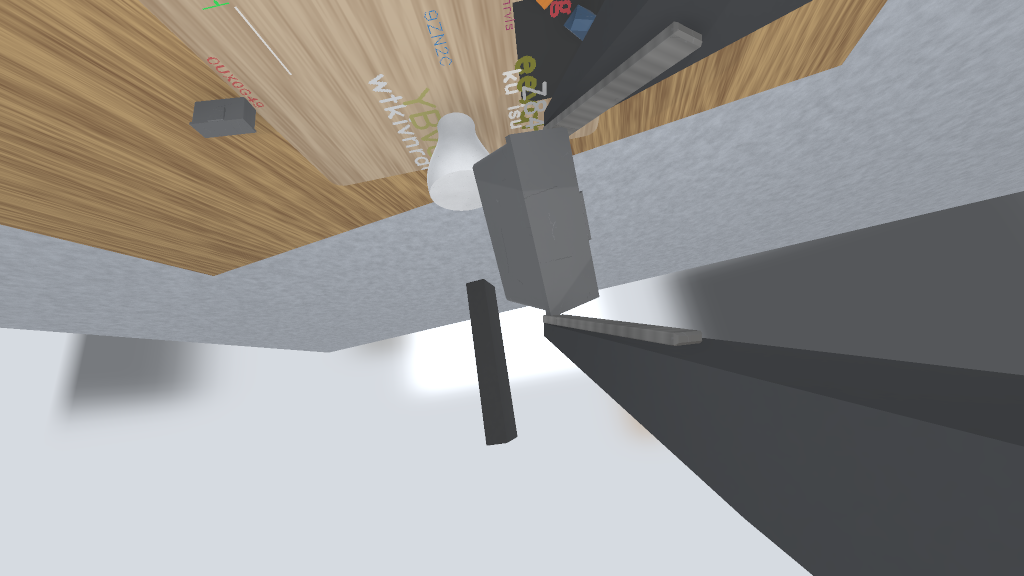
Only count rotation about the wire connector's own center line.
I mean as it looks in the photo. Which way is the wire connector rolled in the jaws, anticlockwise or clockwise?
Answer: anticlockwise
